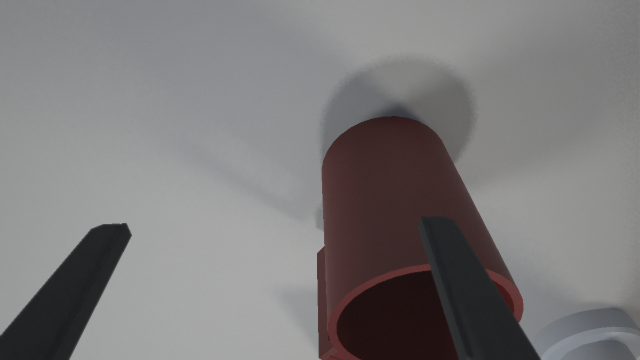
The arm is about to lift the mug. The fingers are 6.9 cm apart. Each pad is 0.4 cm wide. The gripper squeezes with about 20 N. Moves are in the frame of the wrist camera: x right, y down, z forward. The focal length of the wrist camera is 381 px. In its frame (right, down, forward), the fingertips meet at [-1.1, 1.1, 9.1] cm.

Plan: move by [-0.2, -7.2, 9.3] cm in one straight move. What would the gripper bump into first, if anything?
Nothing
